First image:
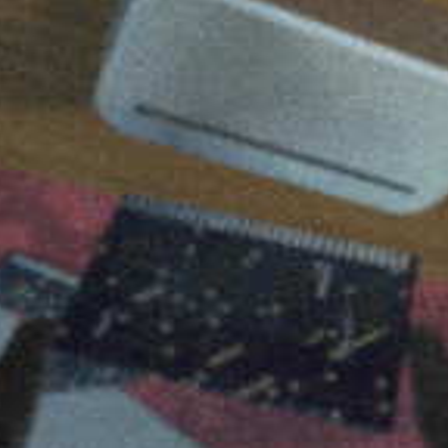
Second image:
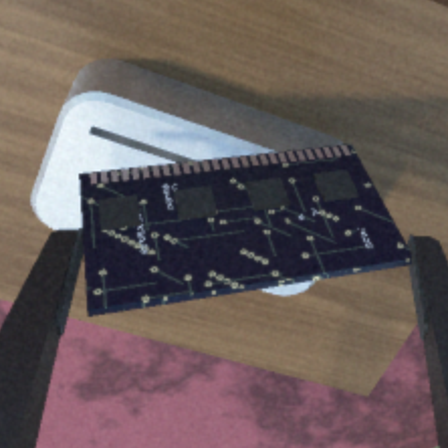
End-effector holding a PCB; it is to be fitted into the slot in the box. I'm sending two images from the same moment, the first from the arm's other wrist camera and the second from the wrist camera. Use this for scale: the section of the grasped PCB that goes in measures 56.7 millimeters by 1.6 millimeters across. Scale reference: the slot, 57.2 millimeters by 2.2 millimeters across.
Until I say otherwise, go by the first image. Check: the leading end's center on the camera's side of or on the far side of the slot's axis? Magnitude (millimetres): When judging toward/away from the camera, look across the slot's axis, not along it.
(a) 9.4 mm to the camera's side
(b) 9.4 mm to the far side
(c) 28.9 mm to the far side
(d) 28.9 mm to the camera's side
b
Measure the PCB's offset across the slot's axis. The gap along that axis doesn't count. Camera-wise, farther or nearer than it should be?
Farther
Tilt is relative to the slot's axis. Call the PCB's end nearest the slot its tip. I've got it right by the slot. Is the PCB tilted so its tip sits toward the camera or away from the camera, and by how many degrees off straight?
Tip away from the camera, 5°
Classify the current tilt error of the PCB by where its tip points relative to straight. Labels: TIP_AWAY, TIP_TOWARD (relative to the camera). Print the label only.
TIP_AWAY
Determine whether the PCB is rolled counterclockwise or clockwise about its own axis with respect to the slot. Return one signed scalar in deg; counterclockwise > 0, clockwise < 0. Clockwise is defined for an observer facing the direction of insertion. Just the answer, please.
21
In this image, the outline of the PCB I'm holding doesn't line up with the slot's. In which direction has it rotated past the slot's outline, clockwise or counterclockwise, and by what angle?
Counterclockwise, 21°.
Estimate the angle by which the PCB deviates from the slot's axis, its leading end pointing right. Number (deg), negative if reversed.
12
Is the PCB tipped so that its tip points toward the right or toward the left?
Its tip points toward the right.
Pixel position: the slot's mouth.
[282, 152]
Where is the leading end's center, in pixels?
[270, 225]
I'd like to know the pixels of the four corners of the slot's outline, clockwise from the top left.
[137, 103], [415, 188], [410, 194], [133, 111]
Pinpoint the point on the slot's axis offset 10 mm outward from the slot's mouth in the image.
[282, 194]
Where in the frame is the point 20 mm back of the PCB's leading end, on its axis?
[242, 311]
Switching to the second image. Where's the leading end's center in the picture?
[221, 160]
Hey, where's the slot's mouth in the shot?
[215, 171]
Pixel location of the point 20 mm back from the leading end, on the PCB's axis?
[241, 224]
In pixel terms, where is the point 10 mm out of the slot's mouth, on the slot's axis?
[213, 197]
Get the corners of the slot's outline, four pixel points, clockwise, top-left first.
[93, 126], [330, 205], [327, 212], [90, 134]
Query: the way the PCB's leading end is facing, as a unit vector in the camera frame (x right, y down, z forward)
[-0.29, -0.53, 0.80]
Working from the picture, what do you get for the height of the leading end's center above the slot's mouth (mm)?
10.3
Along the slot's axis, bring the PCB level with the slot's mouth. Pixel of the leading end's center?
[223, 134]
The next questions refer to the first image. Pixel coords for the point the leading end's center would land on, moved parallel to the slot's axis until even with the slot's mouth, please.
[271, 183]
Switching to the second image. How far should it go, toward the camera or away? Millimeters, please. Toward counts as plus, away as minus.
-9.6 mm
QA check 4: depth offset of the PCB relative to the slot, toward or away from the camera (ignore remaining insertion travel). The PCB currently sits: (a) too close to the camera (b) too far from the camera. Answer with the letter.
a
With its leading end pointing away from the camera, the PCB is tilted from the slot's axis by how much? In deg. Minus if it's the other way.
-4
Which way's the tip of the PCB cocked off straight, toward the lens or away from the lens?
Toward
